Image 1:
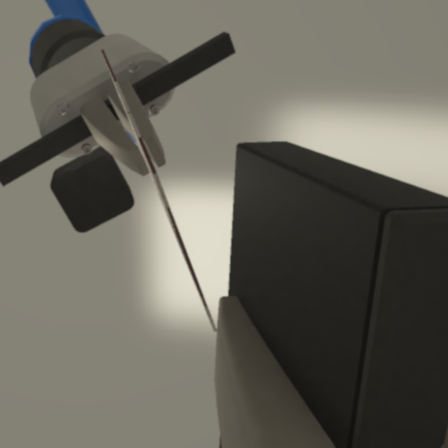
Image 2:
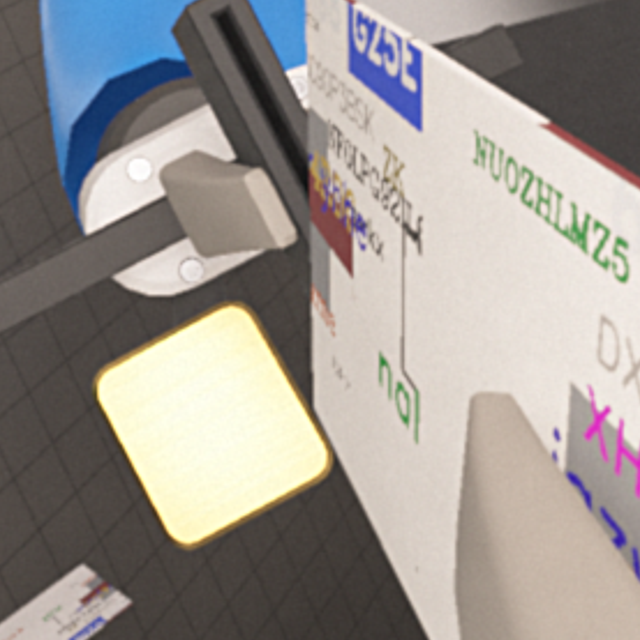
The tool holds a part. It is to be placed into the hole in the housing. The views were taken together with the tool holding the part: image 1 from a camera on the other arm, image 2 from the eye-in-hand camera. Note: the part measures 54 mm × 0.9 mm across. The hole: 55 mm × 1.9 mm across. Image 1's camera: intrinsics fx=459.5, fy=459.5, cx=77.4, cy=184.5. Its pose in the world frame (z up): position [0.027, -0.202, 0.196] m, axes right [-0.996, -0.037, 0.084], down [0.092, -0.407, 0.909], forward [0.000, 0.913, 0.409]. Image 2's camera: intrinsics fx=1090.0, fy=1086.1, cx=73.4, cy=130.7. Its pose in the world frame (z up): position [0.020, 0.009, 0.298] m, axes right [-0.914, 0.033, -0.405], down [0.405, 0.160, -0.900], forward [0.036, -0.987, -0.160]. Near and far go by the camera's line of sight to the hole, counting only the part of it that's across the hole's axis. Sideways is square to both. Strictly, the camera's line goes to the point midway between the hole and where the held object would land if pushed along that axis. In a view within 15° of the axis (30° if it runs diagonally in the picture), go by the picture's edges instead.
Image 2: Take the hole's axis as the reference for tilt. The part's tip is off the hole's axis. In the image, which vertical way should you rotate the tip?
Down
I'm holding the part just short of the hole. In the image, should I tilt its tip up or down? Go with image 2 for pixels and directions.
Down
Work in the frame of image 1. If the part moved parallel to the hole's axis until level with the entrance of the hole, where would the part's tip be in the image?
[226, 323]
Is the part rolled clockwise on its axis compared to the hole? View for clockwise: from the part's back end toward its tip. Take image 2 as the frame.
Yes
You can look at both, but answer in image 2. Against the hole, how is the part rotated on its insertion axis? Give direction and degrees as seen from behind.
Clockwise 22°
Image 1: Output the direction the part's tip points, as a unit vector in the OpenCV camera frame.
[0.08, 0.54, -0.84]
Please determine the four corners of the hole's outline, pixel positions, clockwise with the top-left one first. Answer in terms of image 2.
[216, 19], [228, 13], [408, 359], [395, 365]
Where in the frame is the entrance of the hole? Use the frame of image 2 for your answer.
[312, 189]
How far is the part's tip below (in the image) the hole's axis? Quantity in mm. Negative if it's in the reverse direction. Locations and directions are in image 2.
0.2
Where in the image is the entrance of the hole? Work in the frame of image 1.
[249, 312]
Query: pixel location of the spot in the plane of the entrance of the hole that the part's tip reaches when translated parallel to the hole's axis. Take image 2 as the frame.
[279, 190]
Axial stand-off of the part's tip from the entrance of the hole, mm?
25.5 mm
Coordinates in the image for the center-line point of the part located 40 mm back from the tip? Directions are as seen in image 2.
[450, 390]
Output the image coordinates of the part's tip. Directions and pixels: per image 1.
[189, 263]
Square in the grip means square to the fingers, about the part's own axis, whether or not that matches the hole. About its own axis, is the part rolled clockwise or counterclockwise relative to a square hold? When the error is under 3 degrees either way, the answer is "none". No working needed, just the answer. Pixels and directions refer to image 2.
Counterclockwise
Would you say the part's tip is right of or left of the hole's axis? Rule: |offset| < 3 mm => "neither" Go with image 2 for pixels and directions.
Left
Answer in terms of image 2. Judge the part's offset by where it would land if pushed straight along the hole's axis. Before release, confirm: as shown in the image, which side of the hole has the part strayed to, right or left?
Left
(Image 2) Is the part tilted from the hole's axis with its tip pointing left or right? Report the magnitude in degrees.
Left, 6 degrees
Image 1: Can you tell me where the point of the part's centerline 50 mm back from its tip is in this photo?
[145, 158]
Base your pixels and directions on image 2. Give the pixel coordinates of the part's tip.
[313, 205]
